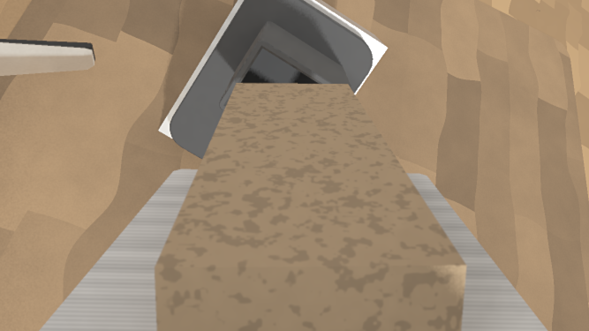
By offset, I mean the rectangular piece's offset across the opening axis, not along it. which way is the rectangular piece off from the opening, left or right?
right
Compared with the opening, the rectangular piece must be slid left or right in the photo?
Left
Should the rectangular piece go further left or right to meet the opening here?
left
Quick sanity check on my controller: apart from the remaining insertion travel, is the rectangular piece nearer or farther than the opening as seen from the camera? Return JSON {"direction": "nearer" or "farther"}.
{"direction": "nearer"}
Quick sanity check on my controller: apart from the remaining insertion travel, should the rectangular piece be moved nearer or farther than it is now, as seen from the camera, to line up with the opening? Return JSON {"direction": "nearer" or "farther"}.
{"direction": "farther"}
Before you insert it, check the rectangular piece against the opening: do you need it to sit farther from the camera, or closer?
Farther
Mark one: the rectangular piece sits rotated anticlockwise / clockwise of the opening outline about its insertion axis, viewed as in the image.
anticlockwise
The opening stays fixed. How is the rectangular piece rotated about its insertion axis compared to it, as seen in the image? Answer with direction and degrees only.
counterclockwise 31.8 degrees
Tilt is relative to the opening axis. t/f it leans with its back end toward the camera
true
